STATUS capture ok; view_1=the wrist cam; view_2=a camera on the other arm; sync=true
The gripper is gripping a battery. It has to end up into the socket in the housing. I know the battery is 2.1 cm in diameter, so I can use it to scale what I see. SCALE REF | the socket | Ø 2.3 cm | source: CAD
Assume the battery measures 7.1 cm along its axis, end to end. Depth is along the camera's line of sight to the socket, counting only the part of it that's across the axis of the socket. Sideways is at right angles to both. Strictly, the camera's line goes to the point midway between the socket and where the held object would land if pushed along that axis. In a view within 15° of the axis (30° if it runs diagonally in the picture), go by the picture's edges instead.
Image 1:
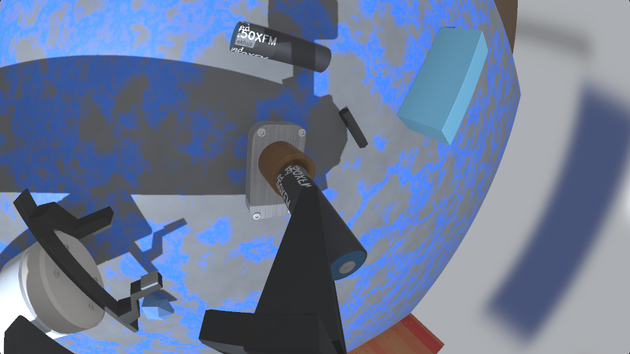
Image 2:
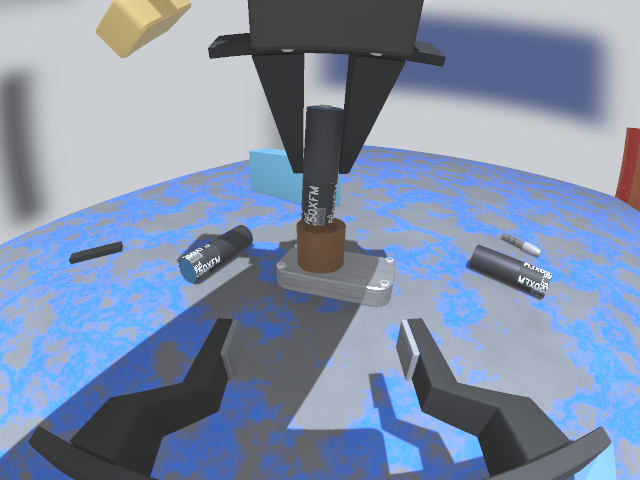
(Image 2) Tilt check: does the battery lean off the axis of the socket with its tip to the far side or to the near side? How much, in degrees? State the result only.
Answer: 8 deg to the far side
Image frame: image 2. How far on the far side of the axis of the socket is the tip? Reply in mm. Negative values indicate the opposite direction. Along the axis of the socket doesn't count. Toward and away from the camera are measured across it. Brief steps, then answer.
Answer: Image 2: tip at (317, 218), socket at (321, 224)
Image 1: tip at (292, 179), socket at (294, 176)
Let g be the gap along the axis, d the offset away from image 2's camera, and s the offset to the right in image 2
s ≈ -2.6 mm
In image 2 it looks 3.8 mm out along the axis: 0.93 g + 0.37 d = 3.8
In image 1 it looks 2.5 mm across the axis (down is positive): -0.87 d + 0.5 s = 2.5
Solving: g = 5.8 mm, d = -4.4 mm
Answer: -4.4
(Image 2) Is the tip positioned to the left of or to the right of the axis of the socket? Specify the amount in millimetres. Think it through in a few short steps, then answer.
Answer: Tip at (317, 218), socket at (321, 224)
Gap along the axis ≈ 5.8 mm
Pushed straight in, it lands at (317, 226)
Its miss has a component of 4.0 px left
Scale that way ≈ 1.52 px/mm
Offset = 4.0 / 1.52 = 2.6 mm
Answer: 2.6 mm left
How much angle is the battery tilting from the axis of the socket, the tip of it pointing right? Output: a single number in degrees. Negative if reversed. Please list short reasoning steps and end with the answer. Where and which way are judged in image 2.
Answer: Tip at (317, 218)
50 mm back along its center line: (322, 141)
If it were straight, that would be at (318, 139)
The difference has a component of 4.6 px right
At about 1.72 px/mm, that's 4.6 / 1.72 = 2.7 mm
Its back end leans asin(2.7 / 50) = 3° that way, so its tip points left
Answer: -3
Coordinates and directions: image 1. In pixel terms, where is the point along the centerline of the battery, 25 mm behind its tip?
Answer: (306, 203)
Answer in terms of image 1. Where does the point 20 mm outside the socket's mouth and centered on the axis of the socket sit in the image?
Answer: (309, 190)
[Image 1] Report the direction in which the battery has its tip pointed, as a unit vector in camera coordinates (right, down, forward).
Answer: [-0.40, -0.51, 0.77]
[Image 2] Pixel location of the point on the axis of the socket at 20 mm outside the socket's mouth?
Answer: (321, 195)
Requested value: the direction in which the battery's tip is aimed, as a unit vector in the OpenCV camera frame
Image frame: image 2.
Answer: [-0.07, 0.84, 0.54]
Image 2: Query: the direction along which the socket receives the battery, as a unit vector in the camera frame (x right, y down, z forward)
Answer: [-0.02, 0.91, 0.42]
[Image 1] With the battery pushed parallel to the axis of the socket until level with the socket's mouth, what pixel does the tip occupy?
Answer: (288, 175)
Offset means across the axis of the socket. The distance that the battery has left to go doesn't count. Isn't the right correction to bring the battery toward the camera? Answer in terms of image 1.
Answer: No
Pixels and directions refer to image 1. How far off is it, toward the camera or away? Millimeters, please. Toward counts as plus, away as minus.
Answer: +4.4 mm
